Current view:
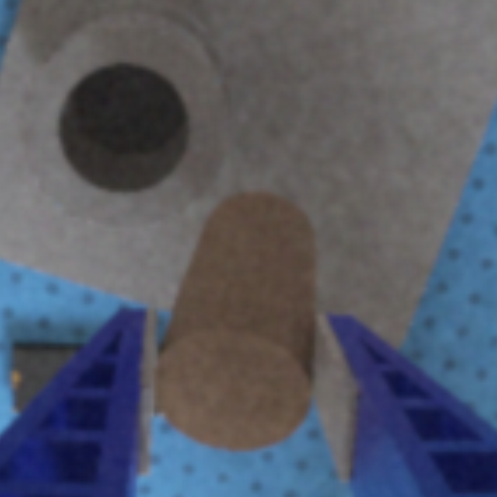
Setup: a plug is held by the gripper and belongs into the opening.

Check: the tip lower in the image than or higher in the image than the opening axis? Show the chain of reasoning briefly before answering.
Tip at (259, 238), opening at (123, 128)
Gap along the axis ≈ 8.6 mm
Pushed straight in, it lands at (255, 225)
Its miss has a component of 95.9 px toward the bottom of the picture
Scale that way ≈ 6.21 px/mm
Offset = 95.9 / 6.21 = 15.4 mm
Answer: Lower

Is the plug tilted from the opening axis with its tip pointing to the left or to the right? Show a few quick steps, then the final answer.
Tip at (259, 238)
30 mm back along its center line: (235, 366)
If it were straight, that would be at (275, 295)
The difference has a component of 35.9 px to the left
At about 7.62 px/mm, that's 35.9 / 7.62 = 4.7 mm
Its back end leans asin(4.7 / 30) = 9° that way, so its tip points to the right
Answer: Right

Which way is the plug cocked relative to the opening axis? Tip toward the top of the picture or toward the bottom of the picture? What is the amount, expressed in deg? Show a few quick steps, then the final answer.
Tip at (259, 238)
30 mm back along its center line: (235, 366)
If it were straight, that would be at (275, 295)
The difference has a component of 77.0 px toward the bottom of the picture
At about 7.26 px/mm, that's 77.0 / 7.26 = 10.6 mm
Its back end leans asin(10.6 / 30) = 21° that way, so its tip points toward the top of the picture
Answer: 21° up

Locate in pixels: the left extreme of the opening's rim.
(57, 128)

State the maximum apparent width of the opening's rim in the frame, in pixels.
132

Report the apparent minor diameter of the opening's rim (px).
129

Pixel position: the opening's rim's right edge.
(190, 129)

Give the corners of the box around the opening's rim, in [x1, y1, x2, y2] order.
[58, 63, 189, 193]

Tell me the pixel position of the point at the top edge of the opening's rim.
(123, 63)

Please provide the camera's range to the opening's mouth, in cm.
18.8 cm

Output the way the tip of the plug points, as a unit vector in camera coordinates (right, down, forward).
[0.18, -0.63, 0.76]

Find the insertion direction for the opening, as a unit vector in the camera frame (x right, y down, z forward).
[0.03, -0.32, 0.95]

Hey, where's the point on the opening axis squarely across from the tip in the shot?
(121, 137)
